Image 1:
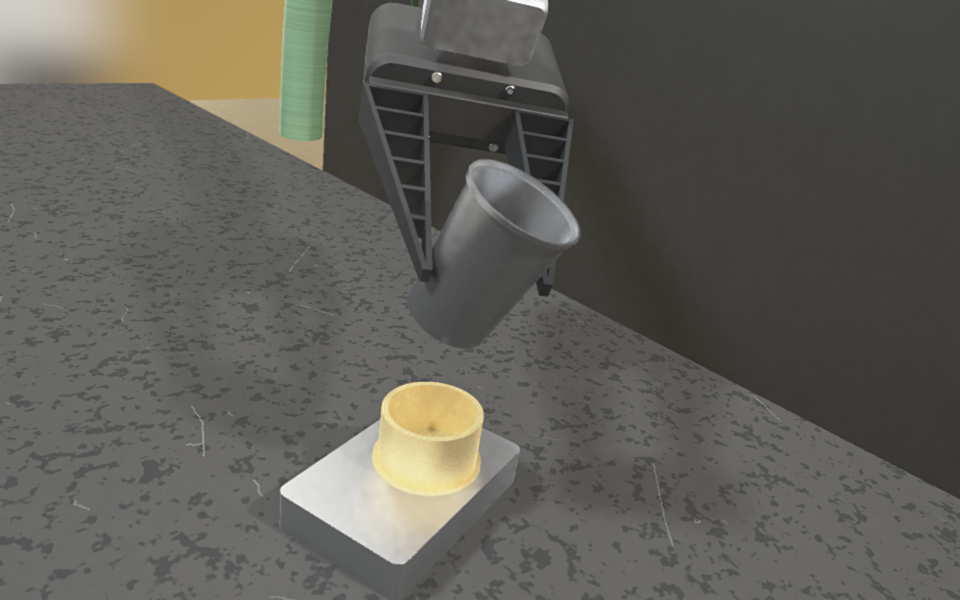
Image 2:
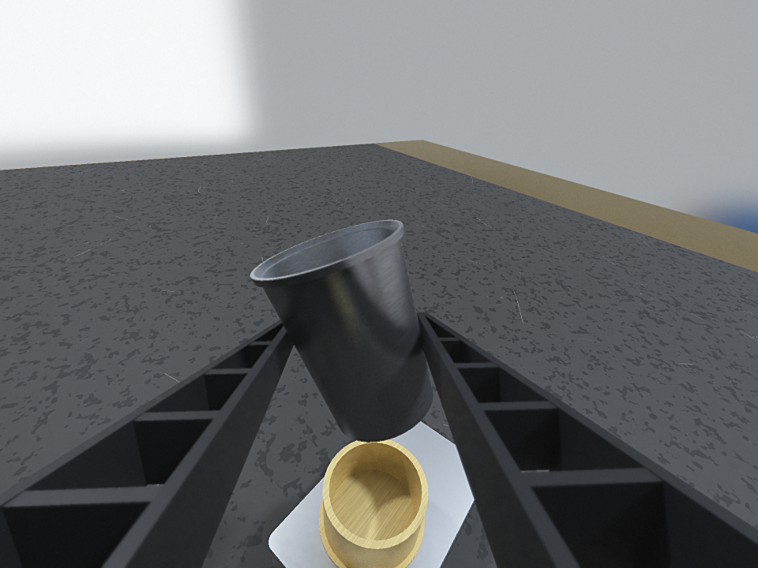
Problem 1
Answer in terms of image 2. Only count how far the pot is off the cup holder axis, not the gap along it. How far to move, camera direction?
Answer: 4.5 mm toward the camera.
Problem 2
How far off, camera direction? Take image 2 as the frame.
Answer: 4.5 mm too far from the camera.
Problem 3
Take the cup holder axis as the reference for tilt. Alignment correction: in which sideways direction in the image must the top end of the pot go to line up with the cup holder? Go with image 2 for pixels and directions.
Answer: Right
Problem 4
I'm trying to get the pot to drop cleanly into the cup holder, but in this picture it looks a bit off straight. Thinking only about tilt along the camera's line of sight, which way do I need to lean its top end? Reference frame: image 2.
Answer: Toward the camera
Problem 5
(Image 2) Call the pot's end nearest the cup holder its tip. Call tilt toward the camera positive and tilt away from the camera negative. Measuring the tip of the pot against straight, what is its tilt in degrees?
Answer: +10°
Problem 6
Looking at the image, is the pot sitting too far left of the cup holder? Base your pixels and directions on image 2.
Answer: Yes
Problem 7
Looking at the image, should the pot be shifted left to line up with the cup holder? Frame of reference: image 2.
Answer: No
